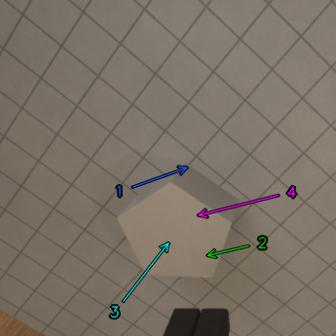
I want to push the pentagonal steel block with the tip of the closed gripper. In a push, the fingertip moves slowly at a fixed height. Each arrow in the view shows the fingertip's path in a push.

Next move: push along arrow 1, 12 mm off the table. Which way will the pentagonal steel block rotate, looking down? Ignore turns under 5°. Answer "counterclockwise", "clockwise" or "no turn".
clockwise
